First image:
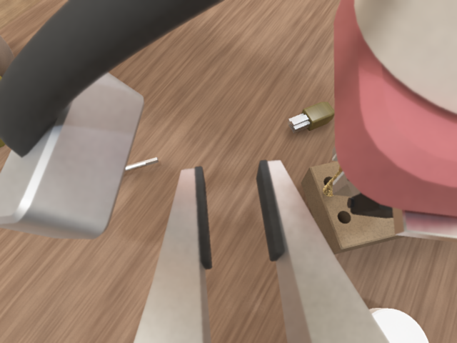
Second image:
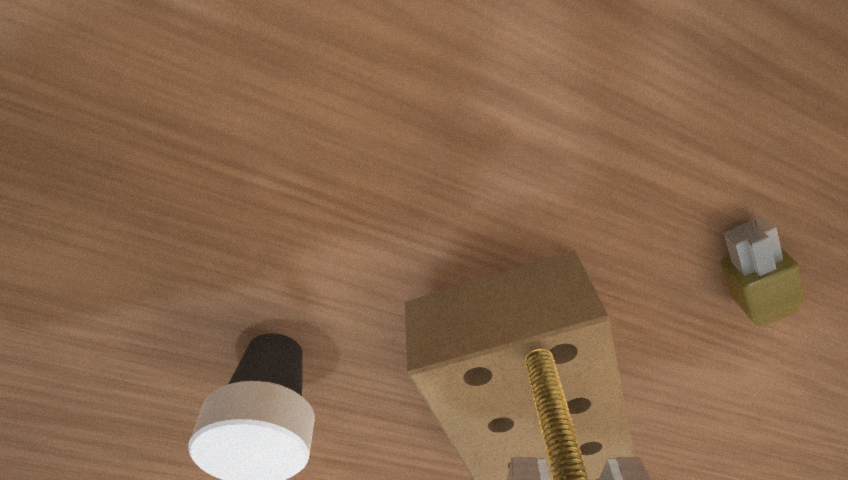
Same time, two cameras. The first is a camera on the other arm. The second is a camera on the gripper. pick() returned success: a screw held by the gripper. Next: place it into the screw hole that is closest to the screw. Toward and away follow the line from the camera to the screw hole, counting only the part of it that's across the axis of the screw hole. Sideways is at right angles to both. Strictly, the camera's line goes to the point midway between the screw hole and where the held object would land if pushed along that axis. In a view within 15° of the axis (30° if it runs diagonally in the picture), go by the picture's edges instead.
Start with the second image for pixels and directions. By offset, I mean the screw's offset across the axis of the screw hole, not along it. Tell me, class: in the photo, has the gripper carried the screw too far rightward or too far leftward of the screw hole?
It has carried it too far leftward.
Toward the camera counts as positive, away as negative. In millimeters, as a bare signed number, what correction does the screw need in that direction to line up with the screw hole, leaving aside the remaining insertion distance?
-4.5
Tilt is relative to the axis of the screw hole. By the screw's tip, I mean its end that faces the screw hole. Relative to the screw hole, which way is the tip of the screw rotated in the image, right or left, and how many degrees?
Right, 2 degrees
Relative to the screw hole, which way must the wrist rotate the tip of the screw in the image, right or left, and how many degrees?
Left, 2 degrees
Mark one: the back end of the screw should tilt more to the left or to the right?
right
